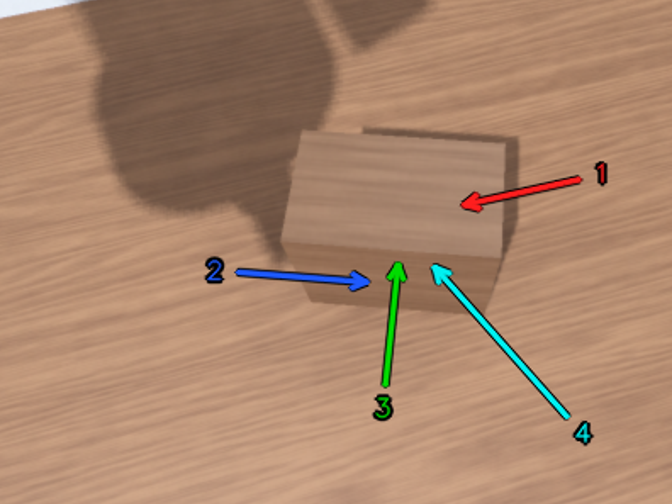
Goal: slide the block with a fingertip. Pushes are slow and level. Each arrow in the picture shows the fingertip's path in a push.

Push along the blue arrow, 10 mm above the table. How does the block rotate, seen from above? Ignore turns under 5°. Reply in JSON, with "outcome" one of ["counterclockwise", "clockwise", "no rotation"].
{"outcome": "counterclockwise"}
